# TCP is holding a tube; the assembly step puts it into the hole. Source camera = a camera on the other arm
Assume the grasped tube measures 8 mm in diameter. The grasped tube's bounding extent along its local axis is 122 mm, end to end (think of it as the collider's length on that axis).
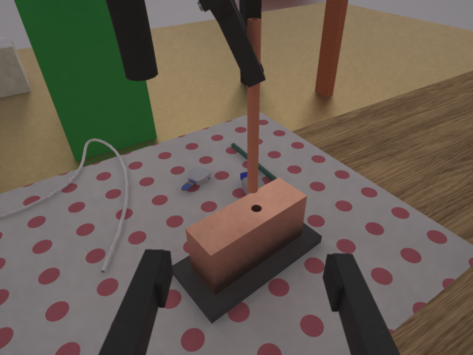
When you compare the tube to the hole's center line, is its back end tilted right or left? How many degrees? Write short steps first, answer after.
Tip at (252, 190)
50 mm back along its center line: (253, 132)
If it were straight, that would be at (253, 133)
The difference has a component of 0.1 px left
At about 1.46 px/mm, that's 0.1 / 1.46 = 0.1 mm
Its back end leans asin(0.1 / 50) = 0° that way
Final answer: 0 deg
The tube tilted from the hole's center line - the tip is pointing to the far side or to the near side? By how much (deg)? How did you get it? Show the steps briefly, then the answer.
If it were straight, the tube would be seen about 50° from end-on
It's seen about 52° from end-on
Its back end leans 52 - 50 = 2° to the far side, so its tip points to the near side
Final answer: 2 deg to the near side
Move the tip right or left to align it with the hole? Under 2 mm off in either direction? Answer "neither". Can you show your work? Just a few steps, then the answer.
Tip at (252, 190), hole at (256, 208)
Gap along the axis ≈ 20.3 mm
Pushed straight in, it lands at (252, 209)
Its miss has a component of 4.0 px left
Scale that way ≈ 1.23 px/mm
Offset = 4.0 / 1.23 = 3.3 mm
Final answer: Right
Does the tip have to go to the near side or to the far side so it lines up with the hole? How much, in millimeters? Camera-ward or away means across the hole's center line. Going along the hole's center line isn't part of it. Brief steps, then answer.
Tip at (252, 190), hole at (256, 208)
Gap along the axis ≈ 20.3 mm
Pushed straight in, it lands at (252, 209)
Its miss has a component of 1.2 px to the near side
Scale that way ≈ 0.84 px/mm
Offset = 1.2 / 0.84 = 1.4 mm
Final answer: 1.4 mm to the far side
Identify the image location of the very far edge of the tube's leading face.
(252, 187)
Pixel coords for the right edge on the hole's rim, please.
(261, 208)
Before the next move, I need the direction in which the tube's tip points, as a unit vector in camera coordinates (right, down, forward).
[0.02, 0.81, 0.58]
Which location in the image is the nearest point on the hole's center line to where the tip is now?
(256, 189)
